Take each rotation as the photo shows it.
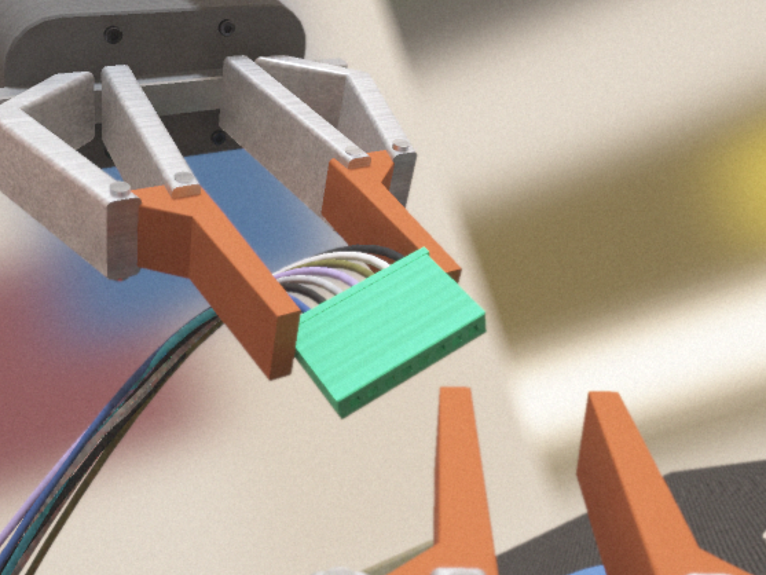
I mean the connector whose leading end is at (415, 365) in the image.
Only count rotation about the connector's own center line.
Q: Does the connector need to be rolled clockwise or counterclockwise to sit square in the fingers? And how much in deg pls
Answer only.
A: 20° clockwise
